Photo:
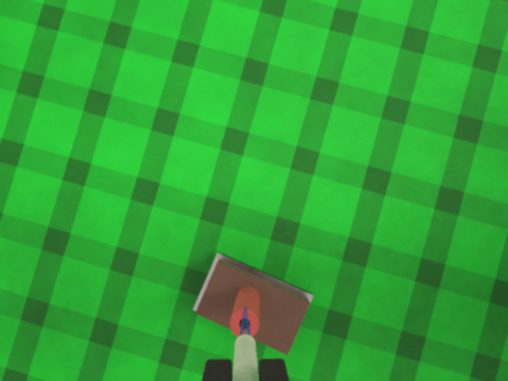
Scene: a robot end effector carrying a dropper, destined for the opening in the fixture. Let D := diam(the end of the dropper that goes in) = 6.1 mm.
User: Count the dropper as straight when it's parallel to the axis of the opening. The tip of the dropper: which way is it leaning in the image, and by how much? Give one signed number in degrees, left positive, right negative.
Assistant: 3°
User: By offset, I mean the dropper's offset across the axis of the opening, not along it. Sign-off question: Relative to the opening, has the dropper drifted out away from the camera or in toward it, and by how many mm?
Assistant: In toward the camera, 9 mm
